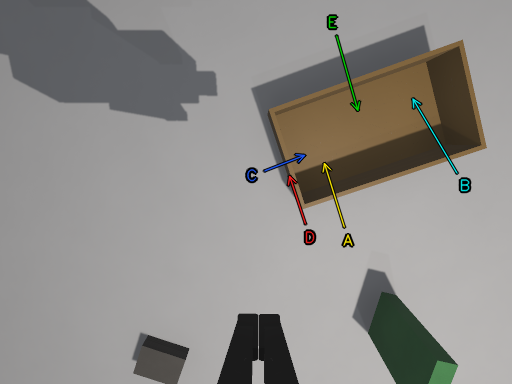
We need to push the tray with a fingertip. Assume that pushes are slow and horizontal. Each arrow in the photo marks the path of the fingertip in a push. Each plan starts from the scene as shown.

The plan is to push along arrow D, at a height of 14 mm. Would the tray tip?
No

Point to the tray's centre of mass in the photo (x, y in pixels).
(365, 130)

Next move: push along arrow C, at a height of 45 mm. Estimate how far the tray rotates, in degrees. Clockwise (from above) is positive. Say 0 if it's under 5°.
0
